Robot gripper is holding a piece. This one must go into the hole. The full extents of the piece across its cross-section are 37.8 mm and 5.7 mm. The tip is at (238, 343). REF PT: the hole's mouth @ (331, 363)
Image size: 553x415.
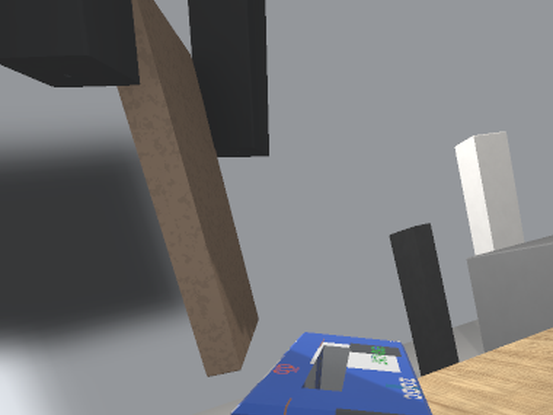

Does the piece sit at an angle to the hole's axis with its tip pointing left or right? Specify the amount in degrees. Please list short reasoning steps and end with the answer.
Tip at (238, 343)
50 mm back along its center line: (163, 72)
If it were straight, that would be at (249, 83)
The difference has a component of 83.5 px left
At about 5.96 px/mm, that's 83.5 / 5.96 = 14.0 mm
Its rear end leans asin(14.0 / 50) = 16° that way, so its tip points right
Final answer: right, 16°
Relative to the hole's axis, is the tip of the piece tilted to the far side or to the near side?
far side
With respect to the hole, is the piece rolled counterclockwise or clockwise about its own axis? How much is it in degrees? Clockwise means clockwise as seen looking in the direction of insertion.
counterclockwise, 9°
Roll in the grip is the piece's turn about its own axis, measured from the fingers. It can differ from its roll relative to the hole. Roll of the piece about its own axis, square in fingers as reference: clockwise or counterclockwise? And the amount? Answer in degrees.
counterclockwise, 16°
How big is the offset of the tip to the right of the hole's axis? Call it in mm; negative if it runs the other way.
-19.5
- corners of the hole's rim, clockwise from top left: (323, 345), (350, 347), (341, 391), (301, 387)
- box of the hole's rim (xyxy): [301, 345, 350, 391]
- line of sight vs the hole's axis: 76°
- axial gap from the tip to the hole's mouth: 2.4 mm
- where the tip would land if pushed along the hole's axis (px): (237, 354)
